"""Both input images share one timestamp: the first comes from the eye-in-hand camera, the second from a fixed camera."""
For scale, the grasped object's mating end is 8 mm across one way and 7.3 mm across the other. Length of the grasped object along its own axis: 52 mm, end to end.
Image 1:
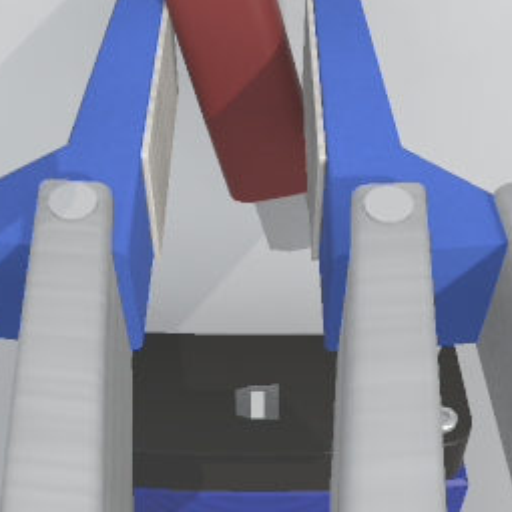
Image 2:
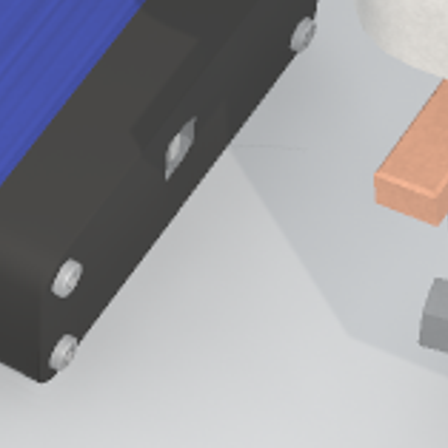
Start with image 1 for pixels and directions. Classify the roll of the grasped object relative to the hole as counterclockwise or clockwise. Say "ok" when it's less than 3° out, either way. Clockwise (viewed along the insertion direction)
ok

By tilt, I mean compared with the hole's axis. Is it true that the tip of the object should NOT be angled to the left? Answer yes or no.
no

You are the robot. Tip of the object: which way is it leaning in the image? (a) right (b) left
a

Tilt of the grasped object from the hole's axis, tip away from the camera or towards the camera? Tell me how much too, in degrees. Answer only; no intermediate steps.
1.2° away
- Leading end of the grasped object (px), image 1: (294, 233)
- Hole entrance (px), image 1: (257, 402)
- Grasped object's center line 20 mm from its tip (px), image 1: (262, 133)
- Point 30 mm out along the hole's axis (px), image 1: (257, 293)
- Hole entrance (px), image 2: (180, 146)
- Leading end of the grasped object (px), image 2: (426, 308)
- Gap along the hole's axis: 43.1 mm
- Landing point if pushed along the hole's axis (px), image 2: (160, 173)
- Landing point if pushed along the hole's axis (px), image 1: (288, 401)

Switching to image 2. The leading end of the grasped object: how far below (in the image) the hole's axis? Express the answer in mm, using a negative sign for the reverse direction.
4.7
